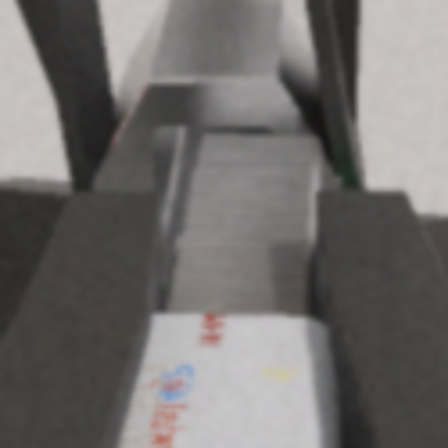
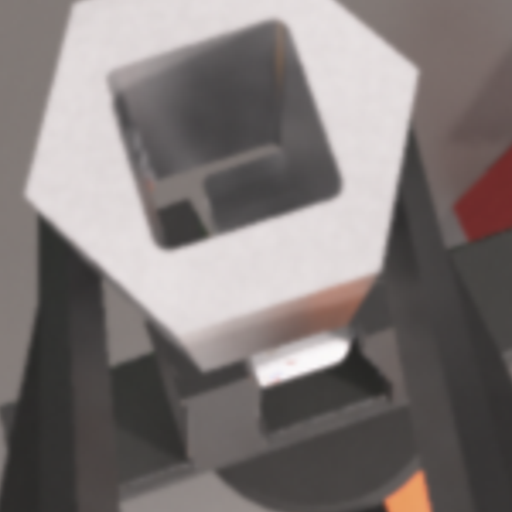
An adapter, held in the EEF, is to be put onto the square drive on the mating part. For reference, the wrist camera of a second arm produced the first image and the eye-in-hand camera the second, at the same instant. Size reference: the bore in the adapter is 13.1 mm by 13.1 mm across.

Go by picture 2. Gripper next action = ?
Tilt the adapter's back end 2° up in the image, pivoting on its leading end. Shift the adapter 4.7 mm right and 1.4 mm up in the image. Then push it straight on.
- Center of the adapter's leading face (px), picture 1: (215, 185)
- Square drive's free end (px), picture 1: (259, 192)
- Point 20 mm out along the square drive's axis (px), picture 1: (268, 126)
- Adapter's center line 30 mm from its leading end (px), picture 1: (230, 84)
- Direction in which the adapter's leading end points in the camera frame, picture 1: [-0.06, 0.22, -0.97]
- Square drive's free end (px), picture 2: (284, 217)
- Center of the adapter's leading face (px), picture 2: (234, 227)
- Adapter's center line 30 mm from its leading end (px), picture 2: (225, 156)
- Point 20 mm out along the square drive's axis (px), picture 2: (287, 165)
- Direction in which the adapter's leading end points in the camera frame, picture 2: [0.06, 0.24, 0.97]
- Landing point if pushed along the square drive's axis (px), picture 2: (235, 231)
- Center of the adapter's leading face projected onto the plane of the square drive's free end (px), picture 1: (214, 193)
